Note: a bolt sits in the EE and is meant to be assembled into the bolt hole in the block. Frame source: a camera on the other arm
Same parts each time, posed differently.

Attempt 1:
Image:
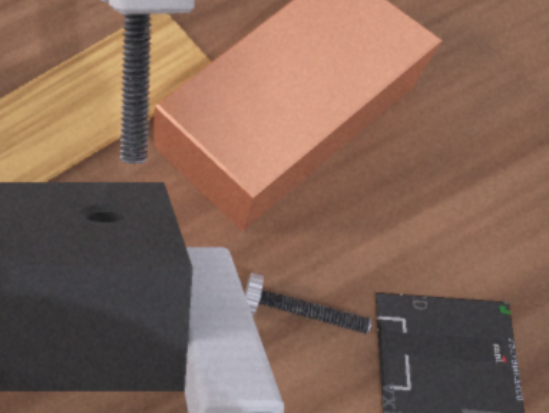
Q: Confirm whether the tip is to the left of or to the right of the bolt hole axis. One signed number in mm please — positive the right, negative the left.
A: 3.8
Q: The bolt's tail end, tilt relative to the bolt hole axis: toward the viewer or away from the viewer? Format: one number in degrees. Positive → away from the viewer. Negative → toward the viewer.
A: 0
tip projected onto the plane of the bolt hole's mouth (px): (132, 212)

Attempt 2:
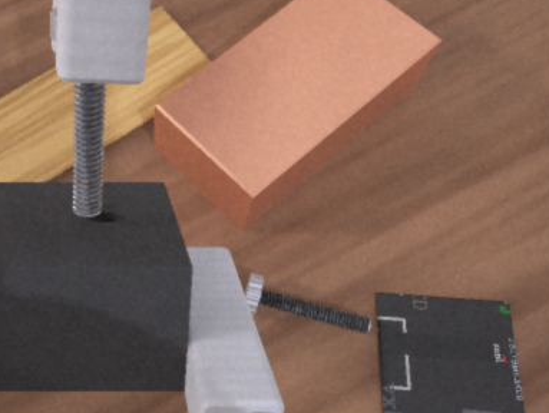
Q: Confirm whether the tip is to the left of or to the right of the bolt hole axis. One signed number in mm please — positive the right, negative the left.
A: -2.6
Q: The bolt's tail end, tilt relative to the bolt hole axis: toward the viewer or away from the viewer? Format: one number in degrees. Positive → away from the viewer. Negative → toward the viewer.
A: -10
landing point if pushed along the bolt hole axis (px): (87, 226)

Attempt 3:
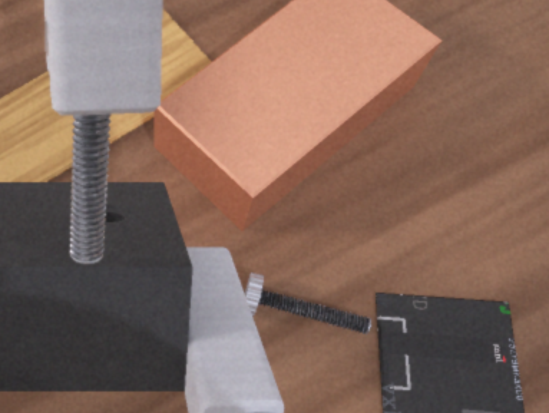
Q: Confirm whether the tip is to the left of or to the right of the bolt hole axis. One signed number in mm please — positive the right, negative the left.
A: -2.4
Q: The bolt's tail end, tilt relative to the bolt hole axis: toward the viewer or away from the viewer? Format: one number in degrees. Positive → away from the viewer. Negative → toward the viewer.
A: -9
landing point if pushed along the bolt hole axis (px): (86, 273)

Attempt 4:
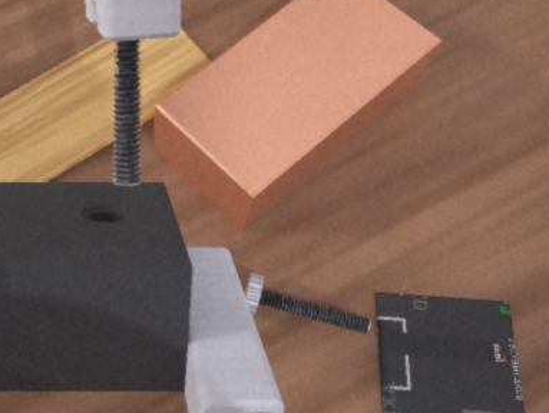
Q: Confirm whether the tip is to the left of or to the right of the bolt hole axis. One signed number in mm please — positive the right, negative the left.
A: 2.9
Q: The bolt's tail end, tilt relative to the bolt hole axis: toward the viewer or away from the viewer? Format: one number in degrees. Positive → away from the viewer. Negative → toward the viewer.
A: 6
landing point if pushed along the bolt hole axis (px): (126, 218)

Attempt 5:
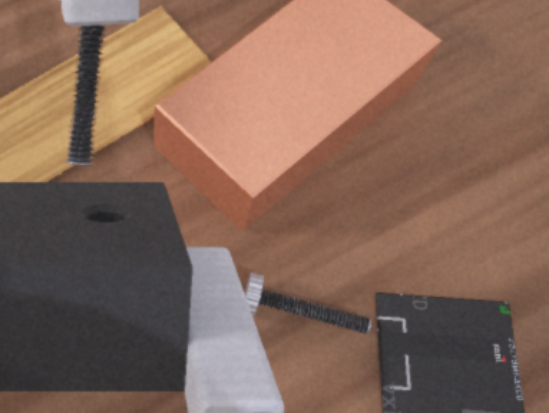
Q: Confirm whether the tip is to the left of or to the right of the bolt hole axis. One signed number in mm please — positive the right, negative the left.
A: -3.8
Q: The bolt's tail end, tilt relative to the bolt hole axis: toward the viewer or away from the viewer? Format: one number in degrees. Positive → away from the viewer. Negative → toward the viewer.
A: 11
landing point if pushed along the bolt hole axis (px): (79, 214)

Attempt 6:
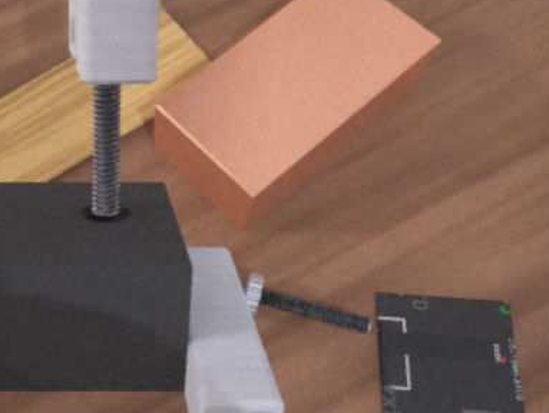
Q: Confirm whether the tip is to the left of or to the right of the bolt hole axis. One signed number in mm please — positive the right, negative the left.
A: 0.0
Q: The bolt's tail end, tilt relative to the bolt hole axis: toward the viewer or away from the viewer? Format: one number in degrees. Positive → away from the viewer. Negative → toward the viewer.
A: 0
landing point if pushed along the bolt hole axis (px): (105, 212)

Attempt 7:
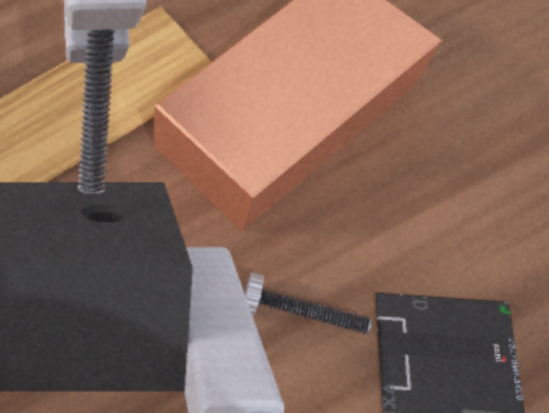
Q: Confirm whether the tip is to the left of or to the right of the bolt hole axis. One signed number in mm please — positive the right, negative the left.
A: -2.1
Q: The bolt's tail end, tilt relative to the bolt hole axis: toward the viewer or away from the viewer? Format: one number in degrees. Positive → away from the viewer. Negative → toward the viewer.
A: 0
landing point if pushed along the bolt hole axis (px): (91, 209)

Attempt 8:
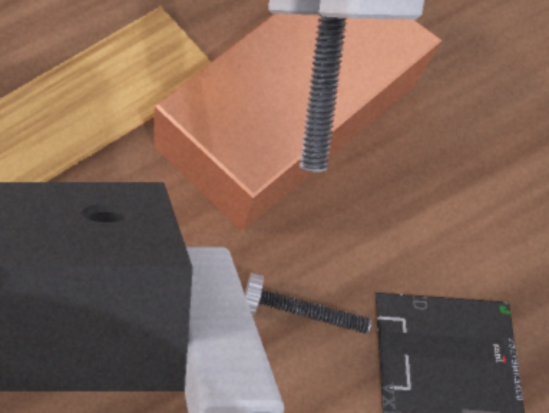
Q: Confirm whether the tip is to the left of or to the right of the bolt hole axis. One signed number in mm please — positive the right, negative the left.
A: 28.8
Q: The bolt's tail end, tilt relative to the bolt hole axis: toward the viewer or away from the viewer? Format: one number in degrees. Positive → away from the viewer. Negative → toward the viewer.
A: 0
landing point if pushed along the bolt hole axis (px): (307, 209)
